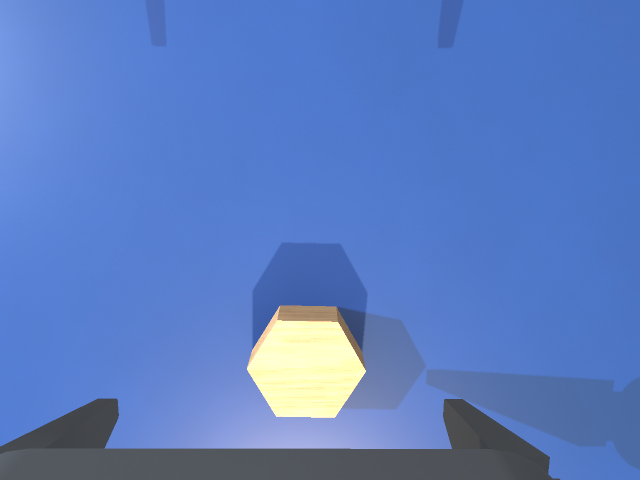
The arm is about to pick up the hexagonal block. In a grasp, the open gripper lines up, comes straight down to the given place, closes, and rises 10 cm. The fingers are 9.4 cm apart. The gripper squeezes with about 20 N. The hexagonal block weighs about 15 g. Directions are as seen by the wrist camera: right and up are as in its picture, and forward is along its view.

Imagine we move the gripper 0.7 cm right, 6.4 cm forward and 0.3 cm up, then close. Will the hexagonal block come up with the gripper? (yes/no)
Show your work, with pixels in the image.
Open fingertips: (194, 350) and (423, 351)
Their height above the table: 0.7 cm
Way in: clear.
The fingers overlap it by 1.1 cm from their tips.
Width at the pads: 4.6 cm
Once gripped, the pads press on it head-on.
Weight: about 15 g
Center of mass: (306, 360), 0.3 cm horizontally from the middle of where it's gripped
The pads can hold that.
Answer: yes
